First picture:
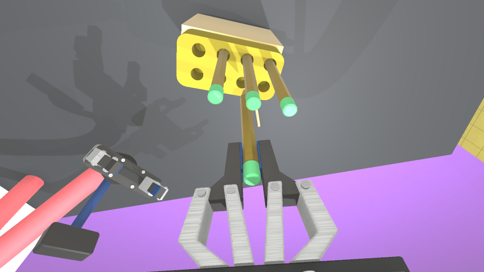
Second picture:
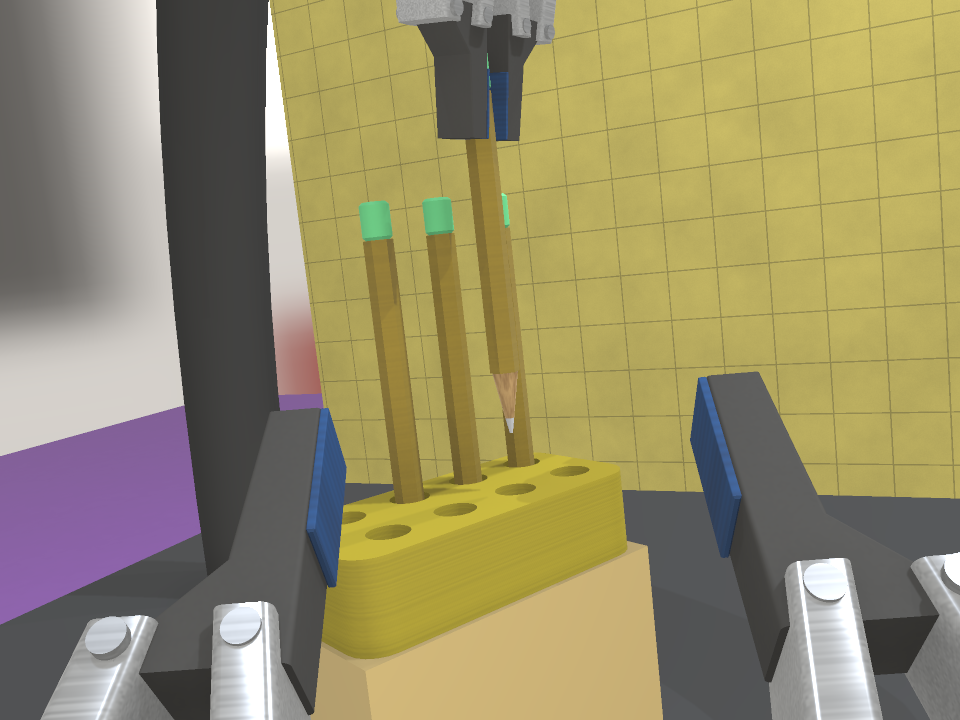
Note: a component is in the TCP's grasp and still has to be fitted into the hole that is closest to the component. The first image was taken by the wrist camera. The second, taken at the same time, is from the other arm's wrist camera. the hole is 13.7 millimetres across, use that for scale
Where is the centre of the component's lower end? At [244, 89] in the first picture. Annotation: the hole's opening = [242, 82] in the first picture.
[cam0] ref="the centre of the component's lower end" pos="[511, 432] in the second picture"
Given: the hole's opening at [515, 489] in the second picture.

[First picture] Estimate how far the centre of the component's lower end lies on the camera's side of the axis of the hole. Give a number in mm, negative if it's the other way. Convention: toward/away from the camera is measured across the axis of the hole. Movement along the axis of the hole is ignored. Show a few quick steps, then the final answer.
The first picture: leading end at [244, 89], hole at [242, 82]
The second picture: leading end at [511, 432], hole at [515, 489]
Let g be the gap along the axis, d the offset away from the first picture's camera, and s the offset to the right in the first picture
s ≈ 1.4 mm
In the first picture it looks 6.9 mm out along the axis: 0.38 g + 0.93 d - 0.01 s = 6.9
In the second picture it looks 18.3 mm out along the axis: 0.96 g - 0.15 d + 0.22 s = 18.3
Solving: g = 18.7 mm, d = -0.2 mm
=> +0.2

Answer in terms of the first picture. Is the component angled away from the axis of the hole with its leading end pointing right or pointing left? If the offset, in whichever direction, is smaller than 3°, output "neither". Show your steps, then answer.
Leading end at [244, 89]
50 mm back along its center line: [246, 114]
If it were straight, that would be at [245, 114]
The difference has a component of 0.4 px right
At about 1.19 px/mm, that's 0.4 / 1.19 = 0.3 mm
Its rear end leans asin(0.3 / 50) = 0° that way
=> neither
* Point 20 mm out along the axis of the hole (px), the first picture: [242, 90]
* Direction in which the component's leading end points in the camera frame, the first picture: [-0.03, -0.60, 0.80]
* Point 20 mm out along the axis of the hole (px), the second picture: [509, 429]
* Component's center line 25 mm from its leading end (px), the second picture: [503, 357]
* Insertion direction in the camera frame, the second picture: [0.11, 0.99, 0.12]
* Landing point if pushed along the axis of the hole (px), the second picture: [517, 488]
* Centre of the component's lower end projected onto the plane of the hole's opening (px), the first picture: [243, 82]

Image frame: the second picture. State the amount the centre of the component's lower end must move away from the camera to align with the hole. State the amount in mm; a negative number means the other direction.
-1.2
